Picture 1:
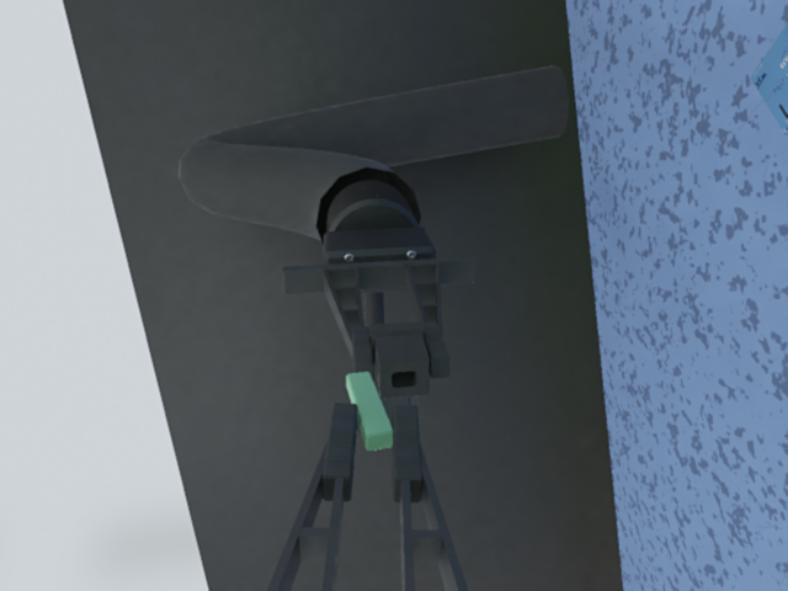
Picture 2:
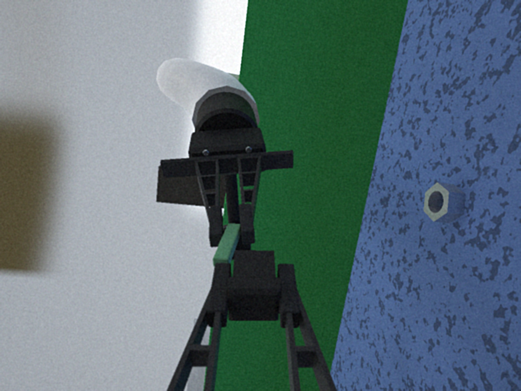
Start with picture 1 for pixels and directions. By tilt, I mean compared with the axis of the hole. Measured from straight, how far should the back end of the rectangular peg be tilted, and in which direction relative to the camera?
4.3°, away from the camera
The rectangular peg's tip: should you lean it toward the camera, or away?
toward
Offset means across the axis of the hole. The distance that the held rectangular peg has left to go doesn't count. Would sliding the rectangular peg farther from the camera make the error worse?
No
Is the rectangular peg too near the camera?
Yes
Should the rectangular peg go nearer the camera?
No
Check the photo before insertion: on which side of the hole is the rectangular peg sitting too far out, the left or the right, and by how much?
The left, 16.6 mm
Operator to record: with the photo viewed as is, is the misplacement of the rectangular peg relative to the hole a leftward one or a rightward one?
Leftward
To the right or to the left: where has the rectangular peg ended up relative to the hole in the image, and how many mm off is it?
To the left, 16.6 mm
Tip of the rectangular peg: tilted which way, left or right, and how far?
8.6° to the left
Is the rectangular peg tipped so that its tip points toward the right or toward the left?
Its tip points toward the left.
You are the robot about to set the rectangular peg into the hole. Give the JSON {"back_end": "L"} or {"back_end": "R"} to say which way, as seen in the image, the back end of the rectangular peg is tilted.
{"back_end": "R"}
